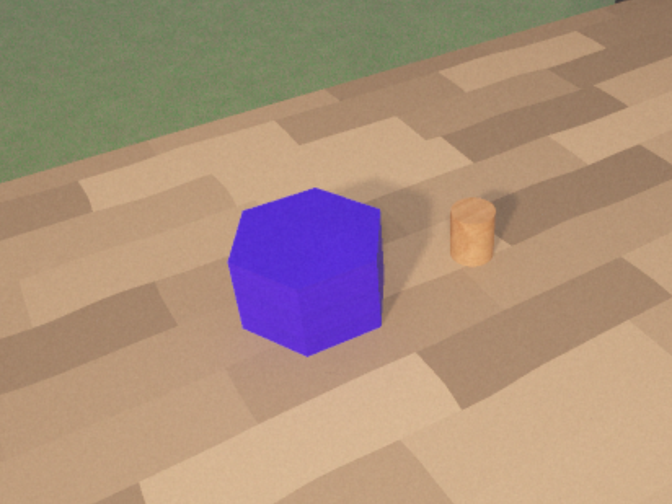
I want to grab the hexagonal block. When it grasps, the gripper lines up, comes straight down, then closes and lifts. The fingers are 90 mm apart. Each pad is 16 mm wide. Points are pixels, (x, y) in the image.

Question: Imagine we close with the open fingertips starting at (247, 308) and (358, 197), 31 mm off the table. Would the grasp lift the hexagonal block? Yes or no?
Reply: Yes
